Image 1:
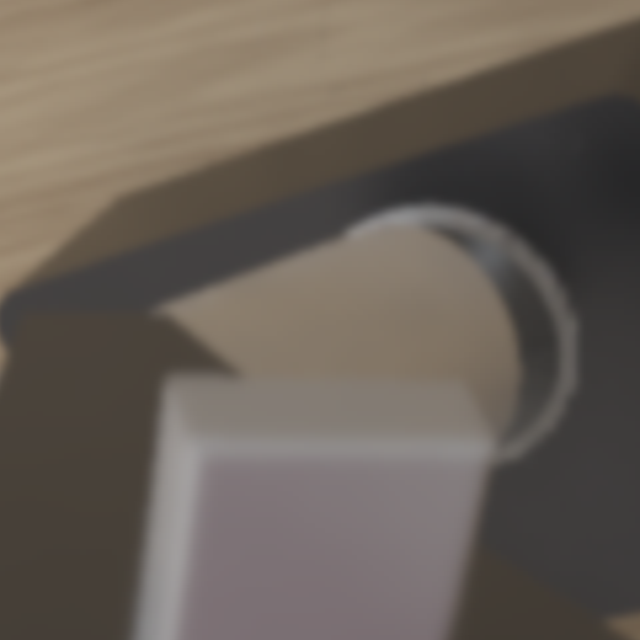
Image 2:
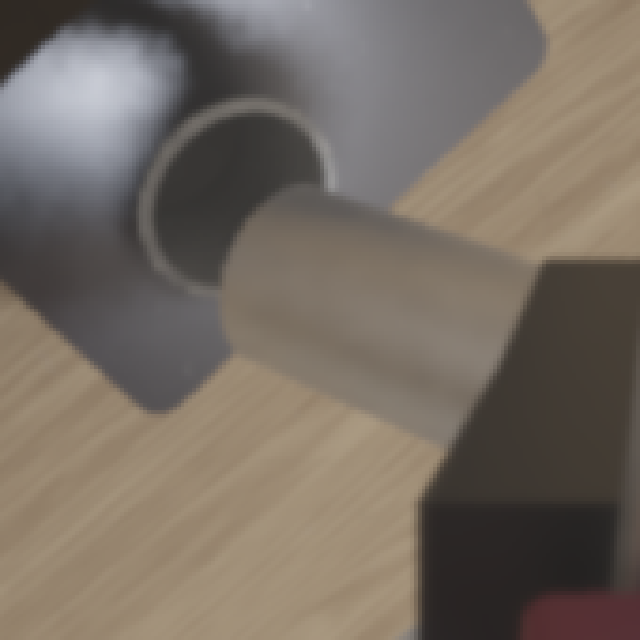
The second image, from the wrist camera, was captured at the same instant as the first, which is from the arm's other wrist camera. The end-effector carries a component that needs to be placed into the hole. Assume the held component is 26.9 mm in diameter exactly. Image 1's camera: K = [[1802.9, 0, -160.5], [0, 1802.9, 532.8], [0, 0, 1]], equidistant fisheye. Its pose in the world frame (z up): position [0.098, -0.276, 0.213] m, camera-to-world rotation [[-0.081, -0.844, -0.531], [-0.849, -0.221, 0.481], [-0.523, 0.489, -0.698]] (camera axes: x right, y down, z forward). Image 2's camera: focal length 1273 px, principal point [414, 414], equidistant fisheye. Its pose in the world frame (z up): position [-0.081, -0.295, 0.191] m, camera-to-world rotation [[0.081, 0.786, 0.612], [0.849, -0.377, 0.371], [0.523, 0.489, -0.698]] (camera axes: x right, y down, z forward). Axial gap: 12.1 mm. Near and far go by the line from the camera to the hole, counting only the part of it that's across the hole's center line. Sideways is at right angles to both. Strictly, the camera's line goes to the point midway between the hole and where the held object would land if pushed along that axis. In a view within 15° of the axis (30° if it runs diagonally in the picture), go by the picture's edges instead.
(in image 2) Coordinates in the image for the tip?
[275, 271]

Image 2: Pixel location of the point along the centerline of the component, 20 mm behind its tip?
[384, 314]

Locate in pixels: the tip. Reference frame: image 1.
[424, 343]

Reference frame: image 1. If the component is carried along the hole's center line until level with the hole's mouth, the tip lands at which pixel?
[452, 299]

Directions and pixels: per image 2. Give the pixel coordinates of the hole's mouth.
[241, 202]

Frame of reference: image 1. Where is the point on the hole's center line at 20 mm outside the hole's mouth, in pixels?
[389, 423]

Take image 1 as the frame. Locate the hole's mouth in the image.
[438, 344]

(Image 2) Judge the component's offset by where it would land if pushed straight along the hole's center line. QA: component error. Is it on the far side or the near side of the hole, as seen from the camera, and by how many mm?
Far side, 4.3 mm

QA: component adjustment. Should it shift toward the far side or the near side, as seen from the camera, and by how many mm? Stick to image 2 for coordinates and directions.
Near side, 4.3 mm

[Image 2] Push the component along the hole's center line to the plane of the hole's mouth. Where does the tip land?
[240, 238]

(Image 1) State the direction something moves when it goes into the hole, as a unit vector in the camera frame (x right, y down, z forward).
[0.52, -0.49, 0.70]

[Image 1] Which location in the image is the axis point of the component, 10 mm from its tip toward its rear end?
[367, 370]

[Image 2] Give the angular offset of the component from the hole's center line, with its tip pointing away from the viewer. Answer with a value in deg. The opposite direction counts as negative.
-14

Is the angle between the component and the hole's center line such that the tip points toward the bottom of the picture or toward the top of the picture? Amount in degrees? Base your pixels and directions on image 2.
16° down

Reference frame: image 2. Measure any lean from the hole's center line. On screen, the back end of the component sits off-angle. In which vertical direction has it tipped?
Up

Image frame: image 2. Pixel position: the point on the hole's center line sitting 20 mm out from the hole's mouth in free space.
[302, 254]
